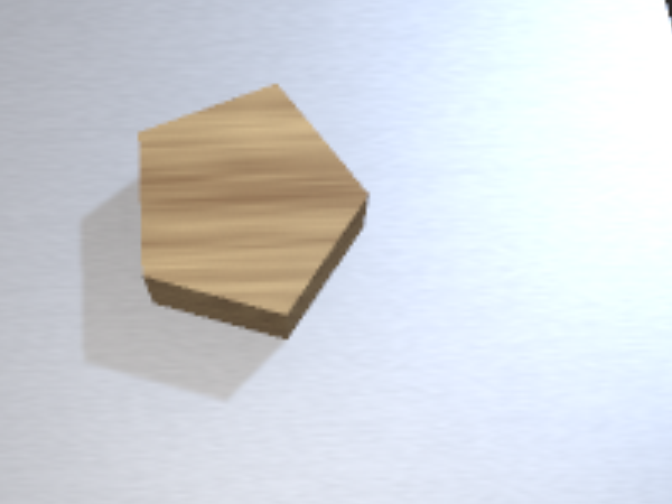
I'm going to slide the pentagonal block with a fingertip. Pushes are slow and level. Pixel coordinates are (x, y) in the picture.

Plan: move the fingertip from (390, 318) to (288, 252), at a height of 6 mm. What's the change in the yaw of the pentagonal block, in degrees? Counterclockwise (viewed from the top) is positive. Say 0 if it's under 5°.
0
